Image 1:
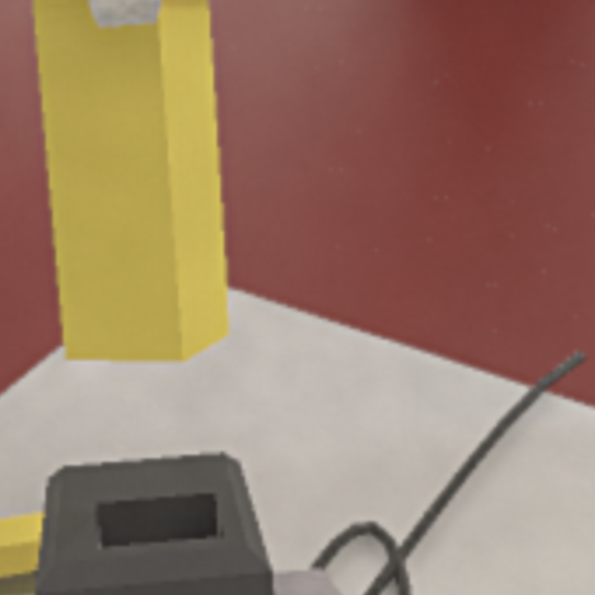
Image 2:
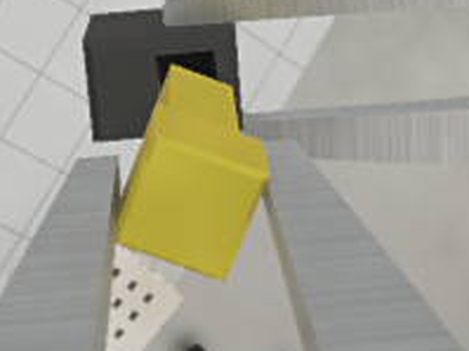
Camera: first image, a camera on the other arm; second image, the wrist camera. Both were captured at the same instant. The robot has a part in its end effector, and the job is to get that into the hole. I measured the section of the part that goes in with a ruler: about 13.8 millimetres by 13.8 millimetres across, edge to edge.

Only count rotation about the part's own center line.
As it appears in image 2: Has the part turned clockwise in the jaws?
yes

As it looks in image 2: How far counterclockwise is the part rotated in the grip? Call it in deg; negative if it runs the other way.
-26

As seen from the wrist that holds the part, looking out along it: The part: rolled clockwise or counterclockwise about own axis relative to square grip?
clockwise
